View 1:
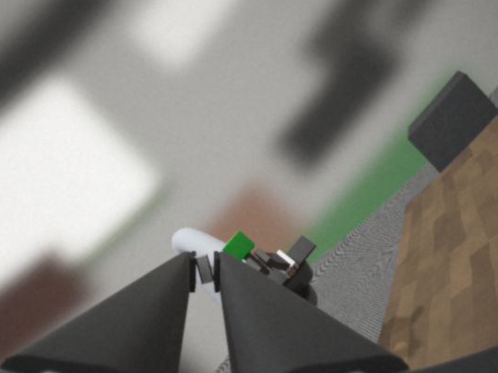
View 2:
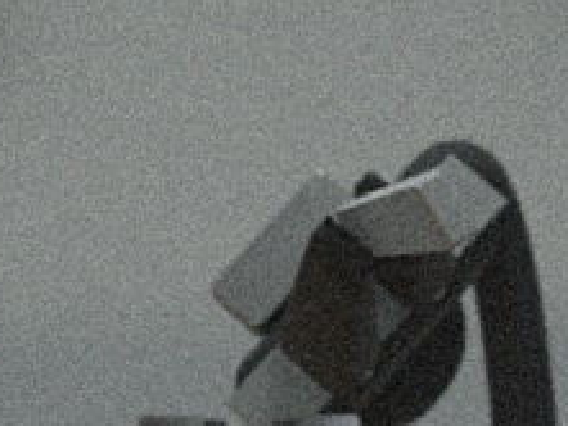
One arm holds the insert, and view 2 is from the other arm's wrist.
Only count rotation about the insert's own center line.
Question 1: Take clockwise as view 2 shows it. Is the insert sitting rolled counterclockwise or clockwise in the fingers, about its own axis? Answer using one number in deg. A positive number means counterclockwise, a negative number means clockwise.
-14.8

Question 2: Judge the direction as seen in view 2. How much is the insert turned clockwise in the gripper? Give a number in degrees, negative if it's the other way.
14.8

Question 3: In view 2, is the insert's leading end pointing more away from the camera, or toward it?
toward

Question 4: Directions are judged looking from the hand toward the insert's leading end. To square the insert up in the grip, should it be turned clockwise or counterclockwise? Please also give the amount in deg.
14.8° clockwise

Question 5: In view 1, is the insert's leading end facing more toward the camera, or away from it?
away
